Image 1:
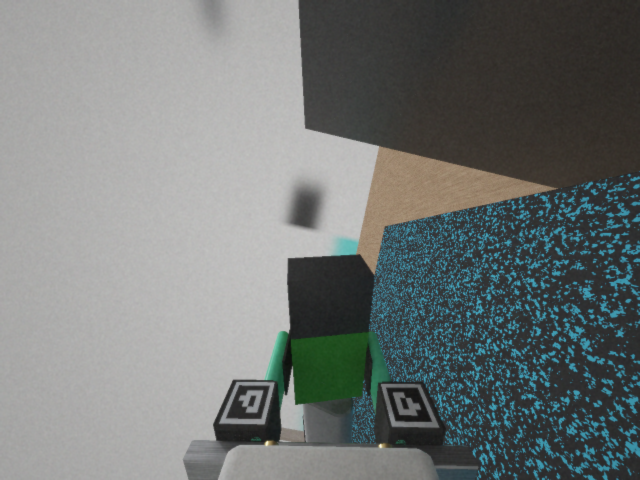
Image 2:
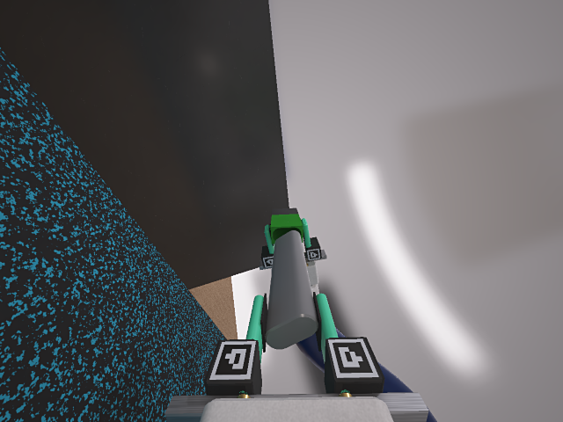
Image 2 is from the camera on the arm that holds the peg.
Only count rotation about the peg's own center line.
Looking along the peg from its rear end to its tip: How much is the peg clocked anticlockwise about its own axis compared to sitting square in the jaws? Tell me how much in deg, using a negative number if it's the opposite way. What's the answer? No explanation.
+31
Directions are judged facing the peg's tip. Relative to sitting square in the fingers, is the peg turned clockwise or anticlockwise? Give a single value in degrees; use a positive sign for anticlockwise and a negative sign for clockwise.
-31
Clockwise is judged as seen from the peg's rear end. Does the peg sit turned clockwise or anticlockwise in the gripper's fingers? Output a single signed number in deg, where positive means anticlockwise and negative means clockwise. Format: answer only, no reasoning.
+31
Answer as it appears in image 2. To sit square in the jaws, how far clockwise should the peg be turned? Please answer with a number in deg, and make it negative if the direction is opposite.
+31
